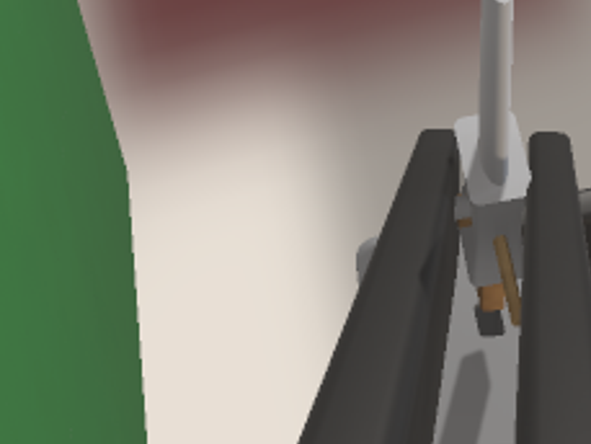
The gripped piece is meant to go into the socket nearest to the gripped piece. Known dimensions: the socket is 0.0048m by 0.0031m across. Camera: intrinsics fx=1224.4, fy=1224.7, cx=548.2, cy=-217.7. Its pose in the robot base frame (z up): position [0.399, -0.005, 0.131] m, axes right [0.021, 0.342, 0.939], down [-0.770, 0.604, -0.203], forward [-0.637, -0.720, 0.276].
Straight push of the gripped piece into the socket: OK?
Yes. It's lined up and straight, so guide it straight in.
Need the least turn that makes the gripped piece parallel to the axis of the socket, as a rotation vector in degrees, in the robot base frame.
[0, 0, 0]
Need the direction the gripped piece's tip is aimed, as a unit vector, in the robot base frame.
[-1.00, 0.00, -0.02]
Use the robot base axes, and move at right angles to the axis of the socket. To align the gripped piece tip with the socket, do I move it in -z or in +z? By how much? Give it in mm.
0 mm
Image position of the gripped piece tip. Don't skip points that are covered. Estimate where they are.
[489, 294]
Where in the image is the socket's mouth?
[489, 318]
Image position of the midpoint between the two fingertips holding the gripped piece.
[493, 196]
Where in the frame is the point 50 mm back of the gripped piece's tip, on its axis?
[496, 11]
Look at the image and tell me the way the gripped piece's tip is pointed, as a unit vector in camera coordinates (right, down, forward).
[-0.04, 0.78, 0.63]
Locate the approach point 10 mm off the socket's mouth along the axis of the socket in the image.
[490, 274]
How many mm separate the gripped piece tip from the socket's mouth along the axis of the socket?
5 mm
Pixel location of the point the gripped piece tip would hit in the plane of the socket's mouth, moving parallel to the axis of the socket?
[488, 317]
